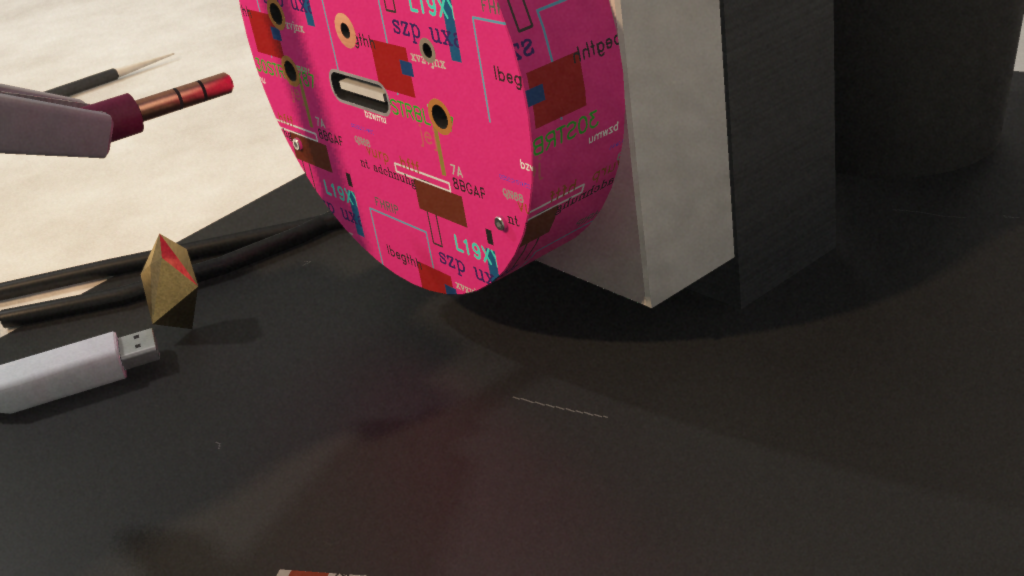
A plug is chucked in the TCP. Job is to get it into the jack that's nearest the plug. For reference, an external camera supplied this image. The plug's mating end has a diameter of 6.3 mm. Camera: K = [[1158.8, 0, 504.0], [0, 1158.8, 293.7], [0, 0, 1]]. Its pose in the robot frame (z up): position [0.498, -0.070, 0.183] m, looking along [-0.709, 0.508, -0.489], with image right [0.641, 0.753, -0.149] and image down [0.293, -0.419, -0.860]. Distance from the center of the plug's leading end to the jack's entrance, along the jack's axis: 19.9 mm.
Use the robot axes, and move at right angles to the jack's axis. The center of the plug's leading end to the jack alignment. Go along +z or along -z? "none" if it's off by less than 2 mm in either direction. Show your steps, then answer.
Move down in the image ≈ 3.3 mm, along [0.31, 0.00, -0.95]
Move farther from the camera ≈ 0.9 mm, along [-0.95, 0.00, -0.31]
z: 3.3 × -0.95 + 0.9 × -0.31 = -3.4 mm
=> -z

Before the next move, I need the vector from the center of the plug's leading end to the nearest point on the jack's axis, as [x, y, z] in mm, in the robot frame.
[0.2, 0.0, -3.4]

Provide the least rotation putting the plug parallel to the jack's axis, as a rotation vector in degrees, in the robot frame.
[2, 0, 2]

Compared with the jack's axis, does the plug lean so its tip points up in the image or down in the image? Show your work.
Tip at x=230, y=81
30 mm back along its center line: x=134, y=112
If it were straight, that would be at x=136, y=116
The difference has a component of 4.5 px up in the image
At about 3.68 px/mm, that's 4.5 / 3.68 = 1.2 mm
Its tail end leans asin(1.2 / 30) = 2° that way, so its tip points down in the image
=> down

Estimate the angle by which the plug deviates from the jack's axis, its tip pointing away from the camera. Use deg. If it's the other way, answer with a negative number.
-1

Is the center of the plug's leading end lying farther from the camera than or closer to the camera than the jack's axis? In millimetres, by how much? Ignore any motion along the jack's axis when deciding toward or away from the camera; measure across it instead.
closer, 0.9 mm

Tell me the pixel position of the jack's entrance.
x=290, y=71

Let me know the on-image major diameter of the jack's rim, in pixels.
23 px

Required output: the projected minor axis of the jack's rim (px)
10 px

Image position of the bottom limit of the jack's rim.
x=294, y=81

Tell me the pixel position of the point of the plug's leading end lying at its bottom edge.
x=232, y=89

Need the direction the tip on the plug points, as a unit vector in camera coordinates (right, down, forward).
[0.78, -0.38, 0.50]

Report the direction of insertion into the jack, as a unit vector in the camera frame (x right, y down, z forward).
[0.75, -0.42, 0.51]

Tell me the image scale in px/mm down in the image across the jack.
3.4

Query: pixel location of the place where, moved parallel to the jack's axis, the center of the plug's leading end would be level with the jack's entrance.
x=287, y=60
